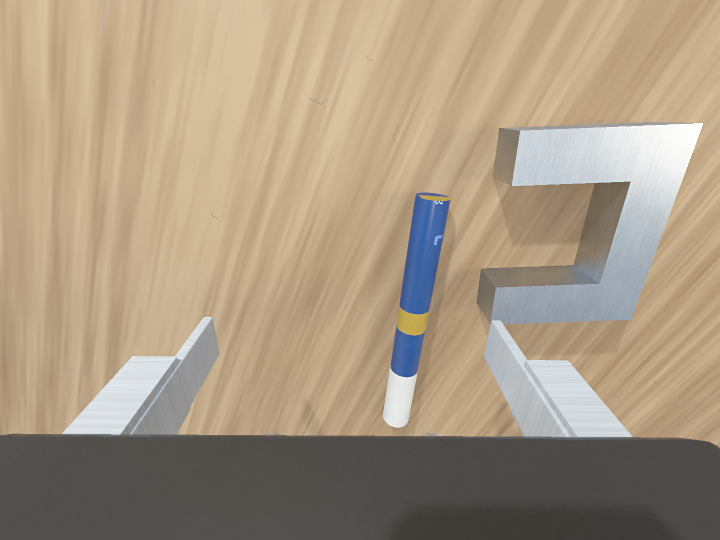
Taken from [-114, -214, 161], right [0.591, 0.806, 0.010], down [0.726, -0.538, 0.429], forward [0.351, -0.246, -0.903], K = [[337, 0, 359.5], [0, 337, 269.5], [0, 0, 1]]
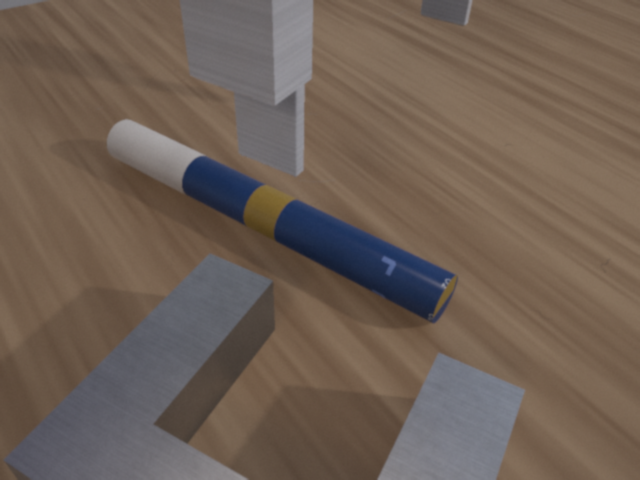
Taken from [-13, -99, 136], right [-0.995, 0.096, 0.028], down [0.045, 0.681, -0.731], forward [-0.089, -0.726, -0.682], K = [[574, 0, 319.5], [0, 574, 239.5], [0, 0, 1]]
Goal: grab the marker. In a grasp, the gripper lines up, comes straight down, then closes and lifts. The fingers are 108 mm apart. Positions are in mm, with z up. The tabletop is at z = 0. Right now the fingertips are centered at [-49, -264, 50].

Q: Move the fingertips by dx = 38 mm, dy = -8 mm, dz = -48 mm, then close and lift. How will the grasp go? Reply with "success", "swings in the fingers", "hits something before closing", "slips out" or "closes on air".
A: success

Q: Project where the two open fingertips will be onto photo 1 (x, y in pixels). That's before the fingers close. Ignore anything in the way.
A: [288, 335] and [475, 337]

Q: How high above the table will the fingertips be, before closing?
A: 2 mm
